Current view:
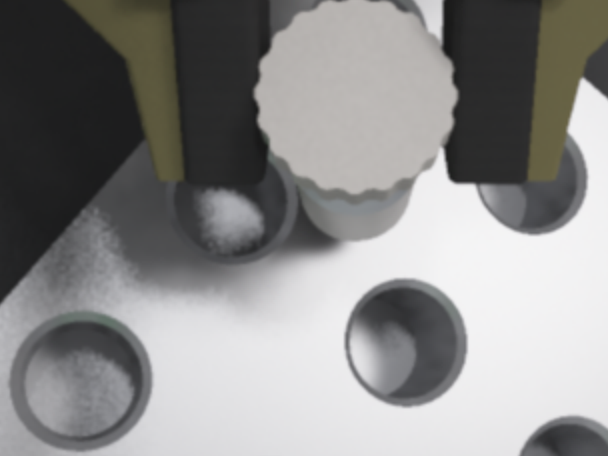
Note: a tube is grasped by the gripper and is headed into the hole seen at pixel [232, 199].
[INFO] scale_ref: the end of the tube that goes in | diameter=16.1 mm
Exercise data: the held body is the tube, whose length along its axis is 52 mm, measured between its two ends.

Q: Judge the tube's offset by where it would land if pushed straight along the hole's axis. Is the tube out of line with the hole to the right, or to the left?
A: right
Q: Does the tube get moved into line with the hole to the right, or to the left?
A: left
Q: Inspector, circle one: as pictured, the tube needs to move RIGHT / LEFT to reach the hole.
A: Left
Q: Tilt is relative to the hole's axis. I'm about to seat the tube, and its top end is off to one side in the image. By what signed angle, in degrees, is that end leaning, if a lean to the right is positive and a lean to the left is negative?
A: -14°
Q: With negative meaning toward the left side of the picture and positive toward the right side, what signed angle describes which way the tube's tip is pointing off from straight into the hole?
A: +14°
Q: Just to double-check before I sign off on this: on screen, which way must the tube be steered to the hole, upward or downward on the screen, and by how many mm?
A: Downward, 1.1 mm
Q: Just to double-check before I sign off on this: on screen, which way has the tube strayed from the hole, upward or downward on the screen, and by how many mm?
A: Upward, 1.1 mm
